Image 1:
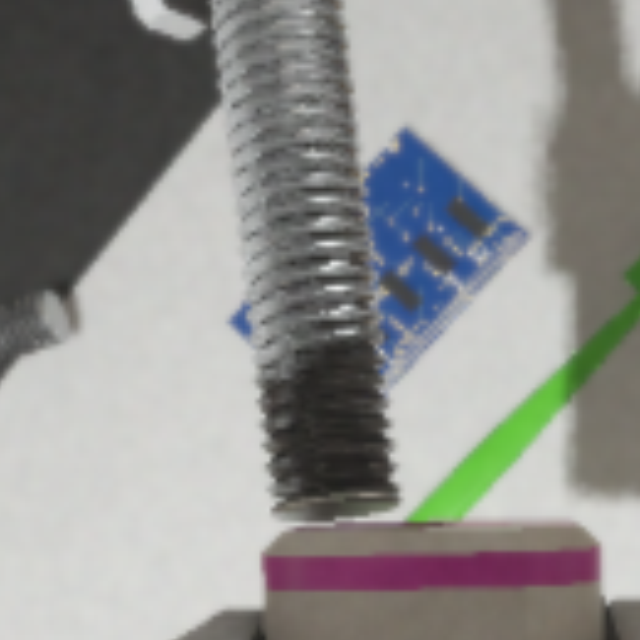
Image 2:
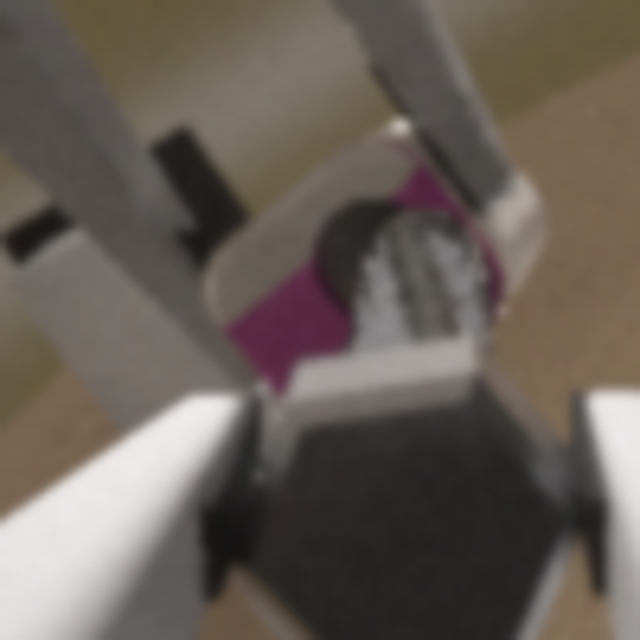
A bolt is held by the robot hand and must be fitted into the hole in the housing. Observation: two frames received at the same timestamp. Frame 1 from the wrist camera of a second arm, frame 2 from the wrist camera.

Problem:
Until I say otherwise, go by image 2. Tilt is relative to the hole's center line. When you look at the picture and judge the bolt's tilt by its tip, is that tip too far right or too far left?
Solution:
The tip is too far left.

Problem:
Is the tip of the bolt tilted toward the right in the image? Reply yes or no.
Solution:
no

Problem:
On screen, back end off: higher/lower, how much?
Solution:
Lower, 3°

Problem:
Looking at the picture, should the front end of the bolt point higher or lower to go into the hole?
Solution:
lower
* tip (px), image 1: (337, 512)
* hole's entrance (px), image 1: (381, 526)
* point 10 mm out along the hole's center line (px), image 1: (378, 437)
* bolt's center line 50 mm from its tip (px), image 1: (288, 96)
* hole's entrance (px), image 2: (376, 262)
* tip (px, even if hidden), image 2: (425, 266)
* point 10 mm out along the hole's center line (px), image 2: (359, 276)
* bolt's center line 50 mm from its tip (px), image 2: (418, 387)
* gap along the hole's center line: 1.6 mm
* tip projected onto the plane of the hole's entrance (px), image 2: (427, 264)
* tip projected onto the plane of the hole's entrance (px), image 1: (338, 525)

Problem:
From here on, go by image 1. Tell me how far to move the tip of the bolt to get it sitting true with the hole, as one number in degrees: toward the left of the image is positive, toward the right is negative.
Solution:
5°

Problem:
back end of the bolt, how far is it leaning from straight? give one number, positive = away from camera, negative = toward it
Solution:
+9°

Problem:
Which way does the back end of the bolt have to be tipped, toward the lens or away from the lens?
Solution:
Toward the lens

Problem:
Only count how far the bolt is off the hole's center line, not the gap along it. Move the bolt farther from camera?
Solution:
No

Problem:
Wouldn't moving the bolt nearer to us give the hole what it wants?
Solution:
Yes
